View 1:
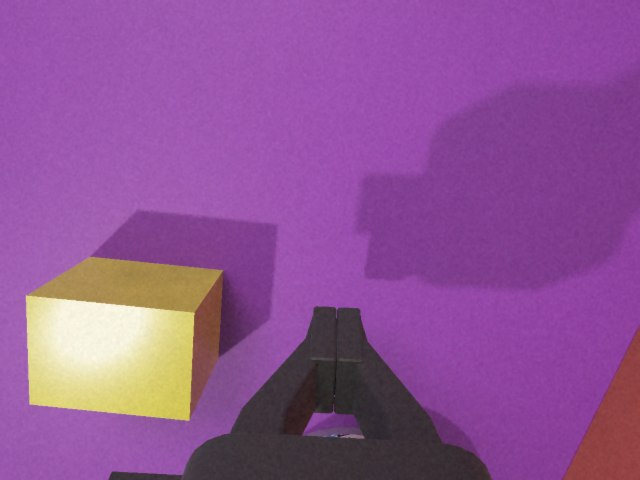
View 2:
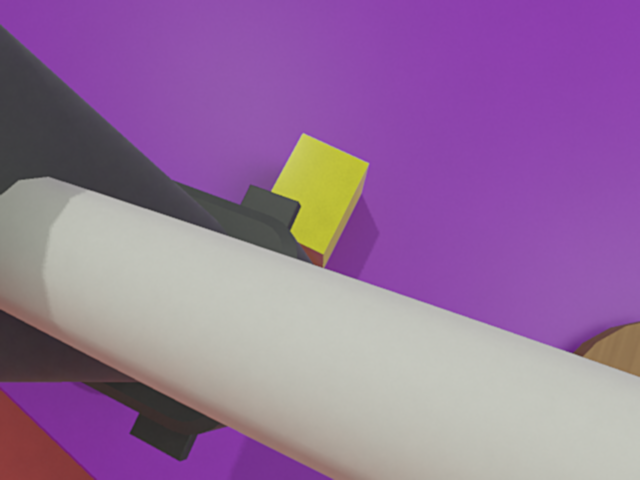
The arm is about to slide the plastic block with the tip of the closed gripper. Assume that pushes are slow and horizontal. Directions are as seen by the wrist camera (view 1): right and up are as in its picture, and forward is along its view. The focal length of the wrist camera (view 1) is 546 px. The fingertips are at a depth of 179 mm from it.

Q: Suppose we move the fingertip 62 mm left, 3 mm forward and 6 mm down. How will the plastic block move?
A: It slides along with almost no turn.
